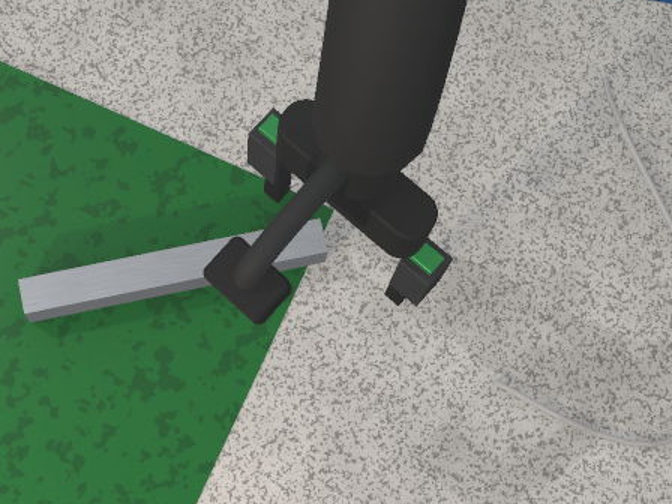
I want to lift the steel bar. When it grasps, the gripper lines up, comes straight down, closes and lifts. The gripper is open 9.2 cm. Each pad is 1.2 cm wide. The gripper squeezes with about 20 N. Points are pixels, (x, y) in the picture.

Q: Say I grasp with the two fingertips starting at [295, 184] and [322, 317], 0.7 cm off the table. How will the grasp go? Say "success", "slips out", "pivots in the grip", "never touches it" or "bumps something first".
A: pivots in the grip
